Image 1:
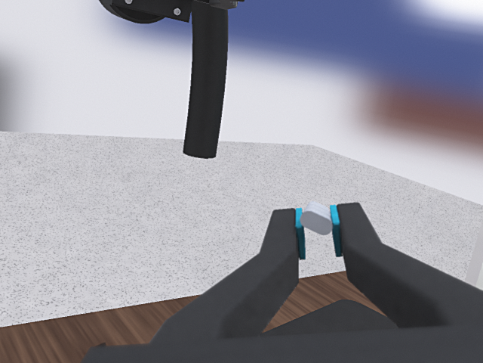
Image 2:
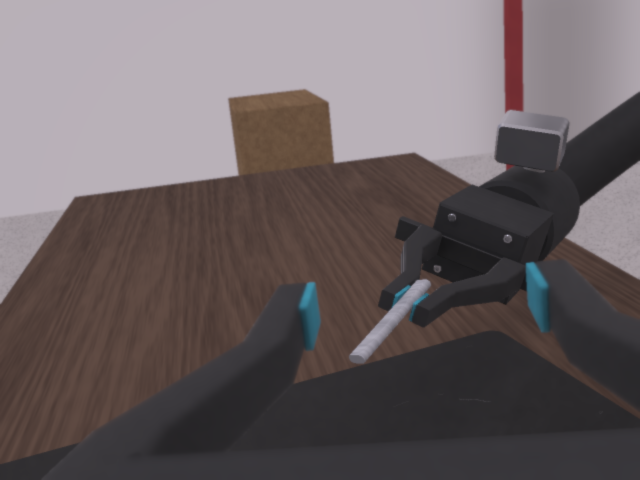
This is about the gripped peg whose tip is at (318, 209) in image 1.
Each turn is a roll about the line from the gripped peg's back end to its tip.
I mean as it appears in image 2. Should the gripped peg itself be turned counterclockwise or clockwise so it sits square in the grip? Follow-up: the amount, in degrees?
30° clockwise

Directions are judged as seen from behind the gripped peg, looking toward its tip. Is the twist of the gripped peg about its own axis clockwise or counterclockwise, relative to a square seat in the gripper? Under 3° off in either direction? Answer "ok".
clockwise
